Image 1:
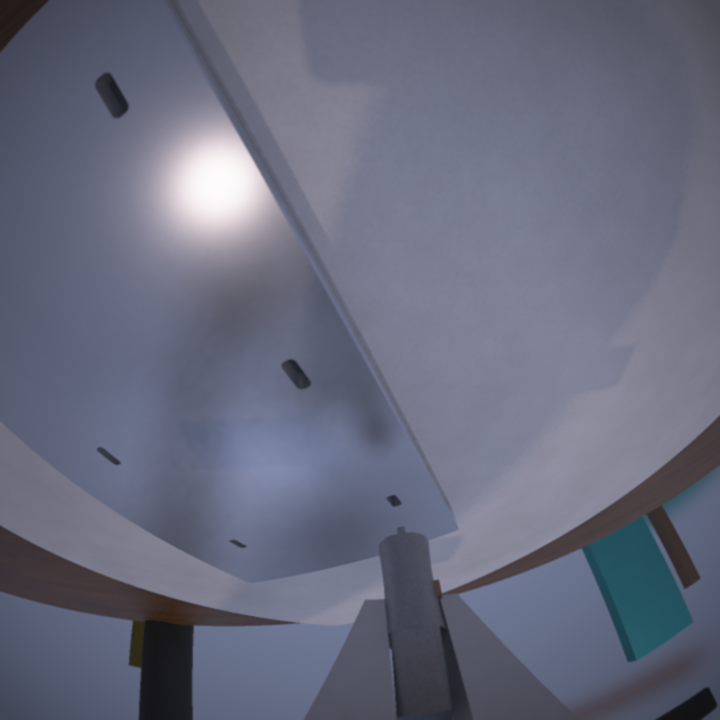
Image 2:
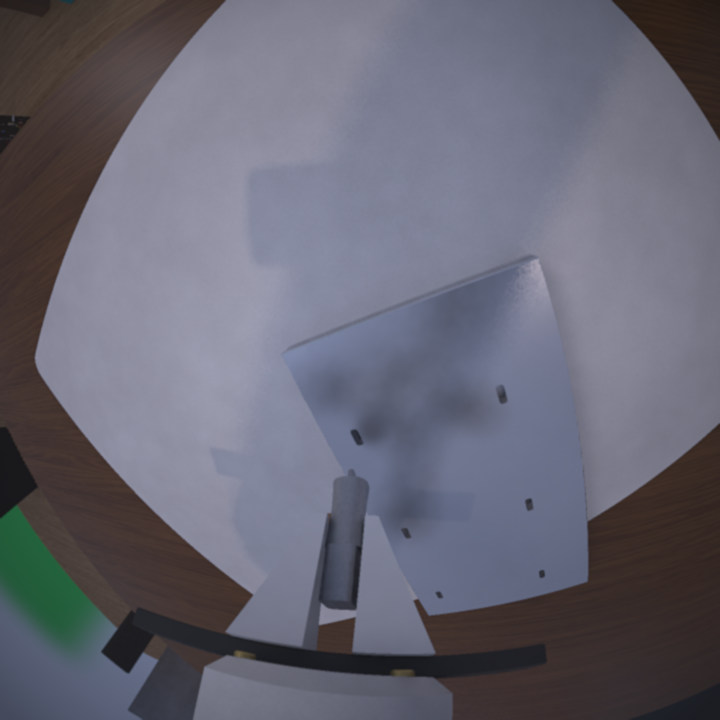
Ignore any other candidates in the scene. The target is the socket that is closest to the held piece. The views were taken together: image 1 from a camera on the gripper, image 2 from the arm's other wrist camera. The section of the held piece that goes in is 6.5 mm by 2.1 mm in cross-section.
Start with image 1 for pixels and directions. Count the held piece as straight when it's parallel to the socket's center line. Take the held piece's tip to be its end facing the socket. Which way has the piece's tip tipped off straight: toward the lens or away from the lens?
Away from the lens, by 17.9°.
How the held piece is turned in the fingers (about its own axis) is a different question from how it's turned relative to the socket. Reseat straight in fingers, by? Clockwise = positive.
+9.6°
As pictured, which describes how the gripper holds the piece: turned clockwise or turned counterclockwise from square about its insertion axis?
It's held turned counterclockwise from square.
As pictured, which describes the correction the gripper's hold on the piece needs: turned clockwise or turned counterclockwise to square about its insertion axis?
It needs to be turned clockwise.
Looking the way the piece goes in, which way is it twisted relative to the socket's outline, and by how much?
Clockwise, 15.5°
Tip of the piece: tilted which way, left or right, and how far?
3.4° to the right
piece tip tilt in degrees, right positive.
3.4
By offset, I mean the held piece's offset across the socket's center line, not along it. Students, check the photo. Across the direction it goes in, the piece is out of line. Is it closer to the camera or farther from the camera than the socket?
Closer
